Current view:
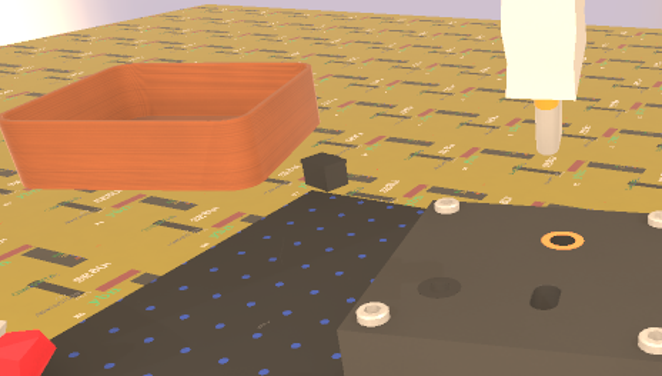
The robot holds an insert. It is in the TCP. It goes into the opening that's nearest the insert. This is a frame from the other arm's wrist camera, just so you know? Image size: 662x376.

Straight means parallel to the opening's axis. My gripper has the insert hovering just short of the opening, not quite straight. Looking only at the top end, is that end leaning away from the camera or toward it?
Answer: Toward the camera.
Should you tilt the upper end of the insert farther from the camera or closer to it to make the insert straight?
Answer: farther
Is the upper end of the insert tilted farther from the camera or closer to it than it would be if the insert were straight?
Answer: closer
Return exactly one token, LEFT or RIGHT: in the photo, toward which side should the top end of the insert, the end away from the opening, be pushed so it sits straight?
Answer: RIGHT
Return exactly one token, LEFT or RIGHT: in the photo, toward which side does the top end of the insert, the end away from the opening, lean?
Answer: LEFT
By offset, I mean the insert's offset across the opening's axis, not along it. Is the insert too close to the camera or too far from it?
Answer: Too far
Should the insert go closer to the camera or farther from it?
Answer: Closer
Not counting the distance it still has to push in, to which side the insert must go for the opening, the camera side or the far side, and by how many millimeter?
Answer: To the camera side, 6.8 mm.
